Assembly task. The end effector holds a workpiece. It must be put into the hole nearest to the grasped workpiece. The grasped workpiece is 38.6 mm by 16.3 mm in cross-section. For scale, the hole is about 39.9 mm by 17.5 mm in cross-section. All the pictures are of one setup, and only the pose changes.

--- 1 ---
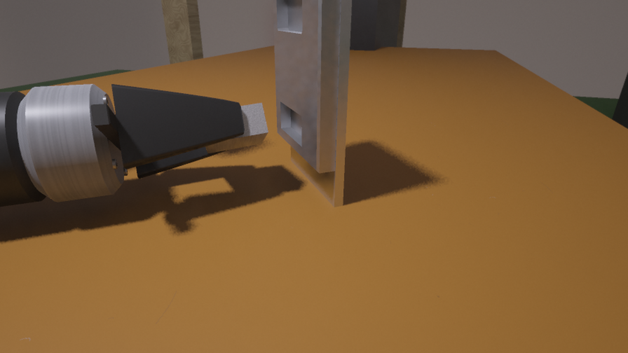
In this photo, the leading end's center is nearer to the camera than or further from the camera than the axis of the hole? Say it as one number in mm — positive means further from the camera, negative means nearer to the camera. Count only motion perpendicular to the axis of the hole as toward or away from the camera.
-0.1

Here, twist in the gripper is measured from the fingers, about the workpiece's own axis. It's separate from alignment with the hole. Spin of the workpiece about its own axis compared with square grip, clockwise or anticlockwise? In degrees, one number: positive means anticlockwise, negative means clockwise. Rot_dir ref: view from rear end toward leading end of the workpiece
0

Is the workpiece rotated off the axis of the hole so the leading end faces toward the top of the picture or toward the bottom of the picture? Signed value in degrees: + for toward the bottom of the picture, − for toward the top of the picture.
-4

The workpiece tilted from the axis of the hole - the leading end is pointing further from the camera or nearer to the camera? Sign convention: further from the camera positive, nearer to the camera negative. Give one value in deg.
-5
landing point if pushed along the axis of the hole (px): [290, 122]
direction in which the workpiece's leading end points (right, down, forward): [0.95, -0.20, 0.24]

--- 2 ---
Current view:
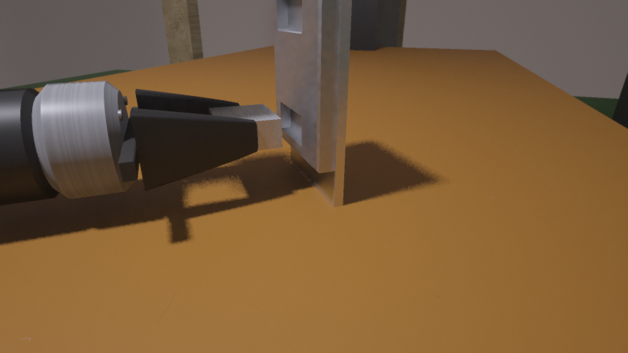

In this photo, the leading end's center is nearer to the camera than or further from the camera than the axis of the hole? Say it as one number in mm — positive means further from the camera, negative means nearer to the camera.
0.0

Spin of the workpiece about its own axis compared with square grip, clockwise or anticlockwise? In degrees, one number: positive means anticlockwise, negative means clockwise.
0

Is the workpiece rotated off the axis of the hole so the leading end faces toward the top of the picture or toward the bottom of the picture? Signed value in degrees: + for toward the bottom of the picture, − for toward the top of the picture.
0

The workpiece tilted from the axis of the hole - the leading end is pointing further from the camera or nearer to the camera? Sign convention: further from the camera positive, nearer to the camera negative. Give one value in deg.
0
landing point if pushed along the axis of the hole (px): [290, 122]
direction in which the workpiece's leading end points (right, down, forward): [0.93, -0.14, 0.34]

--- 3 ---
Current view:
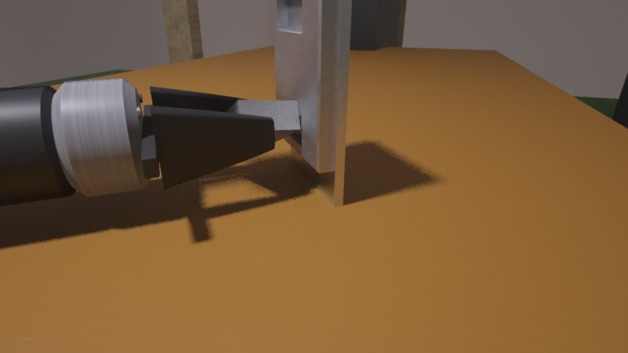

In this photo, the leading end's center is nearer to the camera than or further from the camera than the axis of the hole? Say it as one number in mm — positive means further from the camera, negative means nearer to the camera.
0.0

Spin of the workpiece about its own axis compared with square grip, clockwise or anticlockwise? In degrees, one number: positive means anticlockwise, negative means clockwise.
+28

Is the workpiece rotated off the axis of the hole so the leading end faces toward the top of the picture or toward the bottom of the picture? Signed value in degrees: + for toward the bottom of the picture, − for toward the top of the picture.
+4

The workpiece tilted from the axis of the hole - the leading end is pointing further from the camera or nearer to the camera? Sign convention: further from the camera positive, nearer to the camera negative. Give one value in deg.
+8
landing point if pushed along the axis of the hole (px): [290, 122]
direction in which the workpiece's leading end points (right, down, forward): [0.88, -0.08, 0.47]

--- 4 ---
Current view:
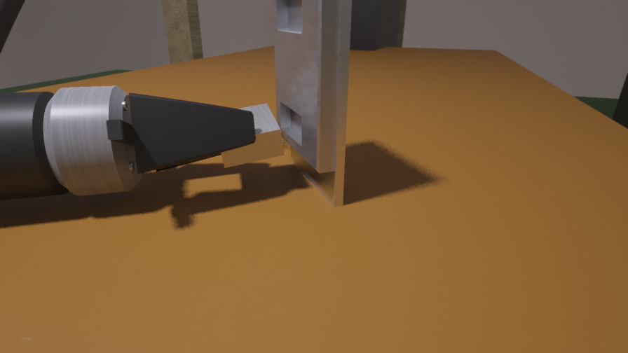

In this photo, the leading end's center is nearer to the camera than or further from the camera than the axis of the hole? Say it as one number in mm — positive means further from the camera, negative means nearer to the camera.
+0.7

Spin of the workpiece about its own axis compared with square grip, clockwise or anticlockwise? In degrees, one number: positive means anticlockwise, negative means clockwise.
-30

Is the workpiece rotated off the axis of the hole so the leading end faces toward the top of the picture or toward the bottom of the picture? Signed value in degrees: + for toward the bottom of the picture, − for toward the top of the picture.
-6

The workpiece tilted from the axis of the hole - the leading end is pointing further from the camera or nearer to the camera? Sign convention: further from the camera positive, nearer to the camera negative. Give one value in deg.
-7
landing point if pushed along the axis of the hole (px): [290, 126]
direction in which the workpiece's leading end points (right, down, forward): [0.95, -0.22, 0.21]

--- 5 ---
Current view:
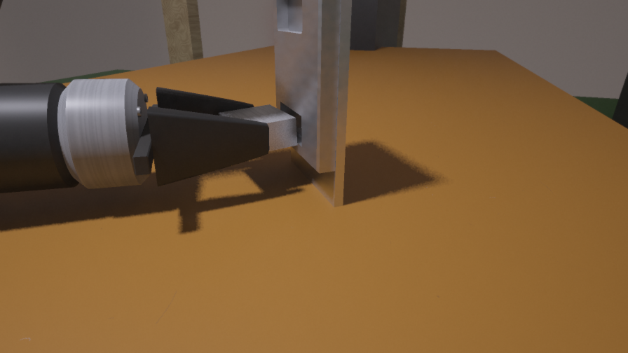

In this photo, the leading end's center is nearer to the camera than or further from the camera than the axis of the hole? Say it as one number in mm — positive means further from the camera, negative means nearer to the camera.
+6.1

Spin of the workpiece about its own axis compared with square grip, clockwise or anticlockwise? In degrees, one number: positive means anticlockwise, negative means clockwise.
0

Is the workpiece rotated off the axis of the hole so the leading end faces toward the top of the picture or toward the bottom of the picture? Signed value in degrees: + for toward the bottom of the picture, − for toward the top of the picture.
-5

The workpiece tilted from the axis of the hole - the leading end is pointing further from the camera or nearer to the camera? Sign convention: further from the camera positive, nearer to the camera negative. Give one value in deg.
+6
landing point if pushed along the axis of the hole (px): [287, 123]
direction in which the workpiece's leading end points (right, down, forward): [0.88, -0.23, 0.42]

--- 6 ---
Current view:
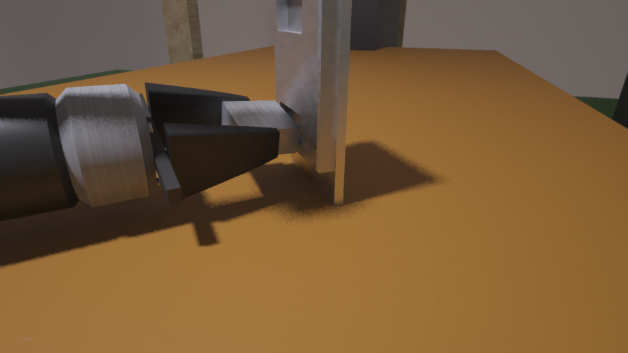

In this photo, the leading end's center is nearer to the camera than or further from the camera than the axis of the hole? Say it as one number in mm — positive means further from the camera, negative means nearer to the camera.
+2.4

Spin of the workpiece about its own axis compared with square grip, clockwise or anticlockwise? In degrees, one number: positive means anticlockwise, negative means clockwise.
0

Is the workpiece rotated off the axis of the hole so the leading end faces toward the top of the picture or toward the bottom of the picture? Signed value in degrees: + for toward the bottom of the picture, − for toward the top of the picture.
+2

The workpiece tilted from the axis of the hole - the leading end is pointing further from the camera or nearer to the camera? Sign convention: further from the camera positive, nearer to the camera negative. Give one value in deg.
+7
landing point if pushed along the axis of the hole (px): [289, 125]
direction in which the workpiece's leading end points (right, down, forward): [0.88, -0.11, 0.46]
